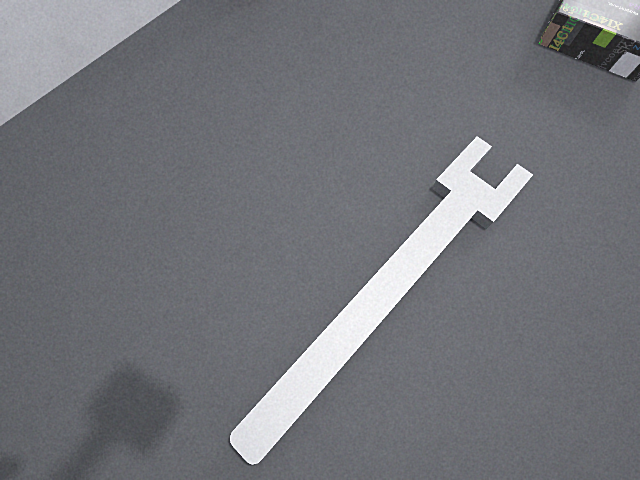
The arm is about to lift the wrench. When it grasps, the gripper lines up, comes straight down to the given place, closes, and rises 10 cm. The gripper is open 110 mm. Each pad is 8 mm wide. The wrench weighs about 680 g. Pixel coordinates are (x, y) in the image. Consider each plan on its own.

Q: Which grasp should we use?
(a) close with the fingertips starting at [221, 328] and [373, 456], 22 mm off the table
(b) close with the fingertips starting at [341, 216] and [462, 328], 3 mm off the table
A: (b)

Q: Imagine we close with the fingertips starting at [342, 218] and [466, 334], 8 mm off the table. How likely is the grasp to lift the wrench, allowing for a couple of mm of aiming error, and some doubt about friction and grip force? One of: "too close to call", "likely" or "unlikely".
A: likely

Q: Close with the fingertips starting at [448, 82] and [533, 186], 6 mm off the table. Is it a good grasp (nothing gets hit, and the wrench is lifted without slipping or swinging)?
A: No

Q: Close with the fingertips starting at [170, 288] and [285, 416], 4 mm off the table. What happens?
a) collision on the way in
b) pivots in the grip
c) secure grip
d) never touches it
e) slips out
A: a

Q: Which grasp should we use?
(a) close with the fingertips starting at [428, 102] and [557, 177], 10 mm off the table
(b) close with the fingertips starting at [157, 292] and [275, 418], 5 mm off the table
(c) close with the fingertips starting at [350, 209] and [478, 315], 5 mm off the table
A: (c)

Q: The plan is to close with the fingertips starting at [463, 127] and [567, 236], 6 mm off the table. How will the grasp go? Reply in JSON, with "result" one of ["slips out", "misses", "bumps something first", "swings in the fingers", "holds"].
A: {"result": "swings in the fingers"}

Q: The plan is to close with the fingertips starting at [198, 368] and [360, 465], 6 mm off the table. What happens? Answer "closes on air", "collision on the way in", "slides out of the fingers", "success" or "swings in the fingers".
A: swings in the fingers

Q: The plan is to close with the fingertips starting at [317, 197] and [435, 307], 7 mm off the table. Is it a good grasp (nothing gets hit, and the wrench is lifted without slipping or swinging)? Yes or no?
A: Yes
